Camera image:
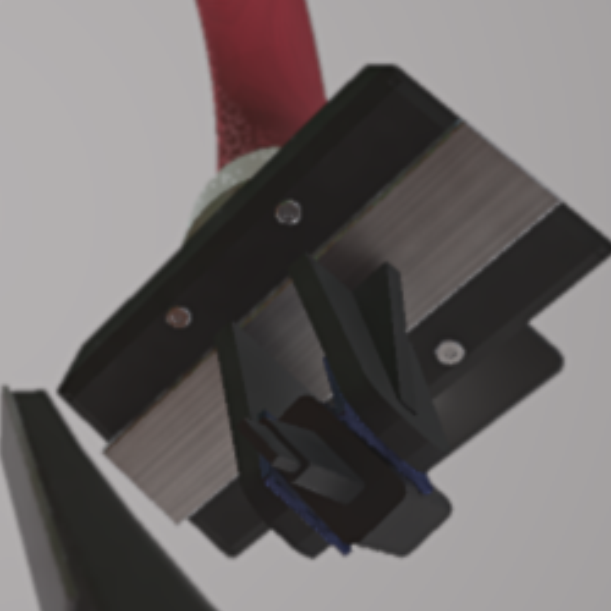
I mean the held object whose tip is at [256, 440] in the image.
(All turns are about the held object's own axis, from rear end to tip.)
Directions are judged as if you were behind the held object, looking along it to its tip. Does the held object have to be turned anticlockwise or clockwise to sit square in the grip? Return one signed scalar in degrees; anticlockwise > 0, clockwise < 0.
+6
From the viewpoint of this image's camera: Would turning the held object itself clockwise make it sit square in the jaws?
yes
